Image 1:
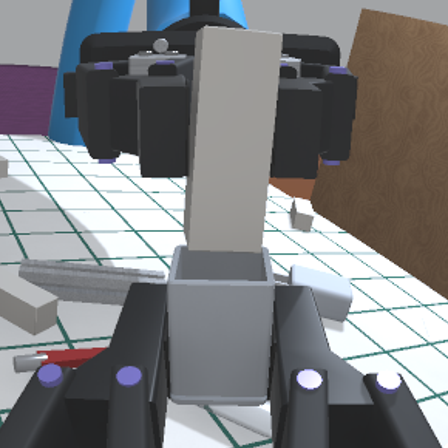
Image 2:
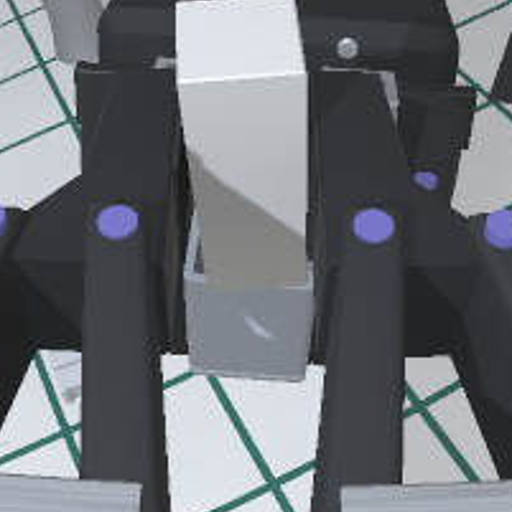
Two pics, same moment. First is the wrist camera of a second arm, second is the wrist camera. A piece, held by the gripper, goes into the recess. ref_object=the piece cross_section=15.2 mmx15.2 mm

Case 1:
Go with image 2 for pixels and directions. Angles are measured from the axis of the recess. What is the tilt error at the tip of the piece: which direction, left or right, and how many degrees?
Right, 4°
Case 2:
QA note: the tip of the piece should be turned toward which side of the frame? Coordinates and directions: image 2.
Left
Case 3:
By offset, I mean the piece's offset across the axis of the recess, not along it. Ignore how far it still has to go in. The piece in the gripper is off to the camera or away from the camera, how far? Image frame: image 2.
To the camera, 5.7 mm.
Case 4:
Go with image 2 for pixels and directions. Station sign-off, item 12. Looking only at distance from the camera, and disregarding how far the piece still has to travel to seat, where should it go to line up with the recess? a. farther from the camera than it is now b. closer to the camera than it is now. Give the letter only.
a
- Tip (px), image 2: [254, 250]
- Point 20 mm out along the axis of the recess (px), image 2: [257, 146]
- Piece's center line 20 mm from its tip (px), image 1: [227, 150]
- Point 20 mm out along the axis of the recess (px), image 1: [223, 169]
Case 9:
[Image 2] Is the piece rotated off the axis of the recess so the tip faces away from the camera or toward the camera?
Away
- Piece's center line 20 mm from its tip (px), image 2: [248, 168]
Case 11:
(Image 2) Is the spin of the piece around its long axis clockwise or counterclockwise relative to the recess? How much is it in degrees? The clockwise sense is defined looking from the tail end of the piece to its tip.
8° counterclockwise
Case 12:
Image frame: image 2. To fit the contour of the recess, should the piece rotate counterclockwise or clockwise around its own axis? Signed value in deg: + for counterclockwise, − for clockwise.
-8
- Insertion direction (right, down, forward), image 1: [-0.01, 0.88, 0.48]
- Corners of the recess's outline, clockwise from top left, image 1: [181, 246], [262, 248], [267, 281], [174, 279]
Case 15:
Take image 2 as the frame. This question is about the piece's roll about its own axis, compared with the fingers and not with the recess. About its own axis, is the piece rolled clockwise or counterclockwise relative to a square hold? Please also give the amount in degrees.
4° counterclockwise
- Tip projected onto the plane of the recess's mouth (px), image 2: [254, 260]
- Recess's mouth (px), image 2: [254, 233]
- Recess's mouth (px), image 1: [221, 262]
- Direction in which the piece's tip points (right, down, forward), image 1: [-0.07, 0.90, 0.42]
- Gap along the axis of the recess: 2.6 mm
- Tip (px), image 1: [220, 241]
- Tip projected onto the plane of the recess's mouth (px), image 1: [220, 252]
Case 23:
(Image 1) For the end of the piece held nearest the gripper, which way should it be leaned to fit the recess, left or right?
left
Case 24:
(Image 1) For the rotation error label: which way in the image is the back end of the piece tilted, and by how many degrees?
Right, 3°
